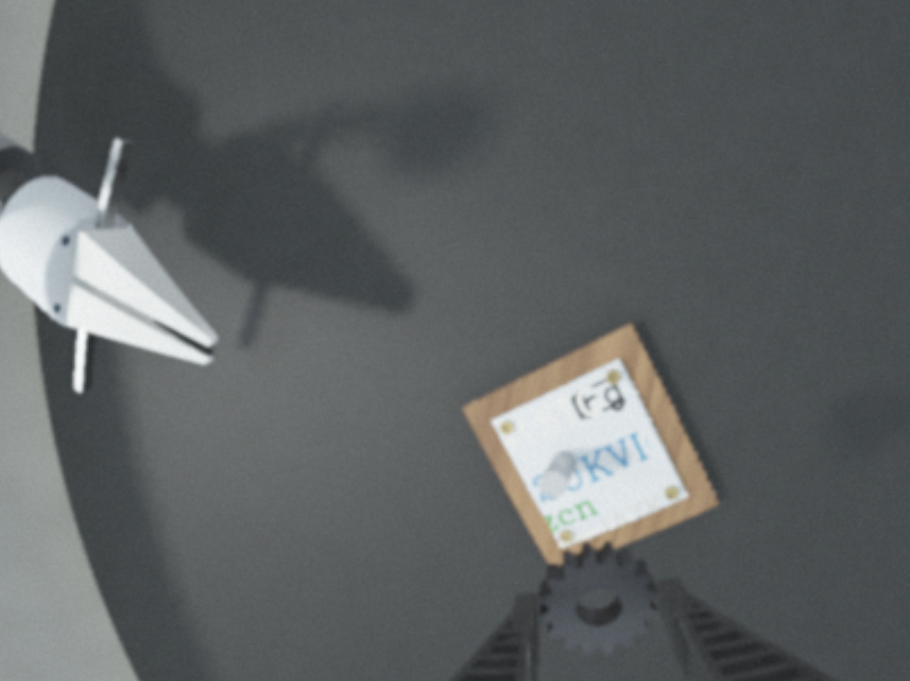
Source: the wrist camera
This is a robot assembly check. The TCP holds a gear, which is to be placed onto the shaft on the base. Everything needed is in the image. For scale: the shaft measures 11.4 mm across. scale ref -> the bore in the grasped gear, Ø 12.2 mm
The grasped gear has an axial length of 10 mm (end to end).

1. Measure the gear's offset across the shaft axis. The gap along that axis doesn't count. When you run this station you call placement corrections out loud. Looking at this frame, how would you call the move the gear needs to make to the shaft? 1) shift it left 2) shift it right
1

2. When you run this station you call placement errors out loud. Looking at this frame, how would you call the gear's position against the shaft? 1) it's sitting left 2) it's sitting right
2

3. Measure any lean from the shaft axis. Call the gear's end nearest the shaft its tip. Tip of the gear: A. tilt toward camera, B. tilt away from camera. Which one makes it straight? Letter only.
A

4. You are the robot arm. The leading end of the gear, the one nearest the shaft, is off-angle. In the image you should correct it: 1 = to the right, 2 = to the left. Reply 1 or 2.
1

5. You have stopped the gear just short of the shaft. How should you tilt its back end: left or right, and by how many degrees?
Left, 9.4°

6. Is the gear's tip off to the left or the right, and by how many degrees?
The left, 9.4°
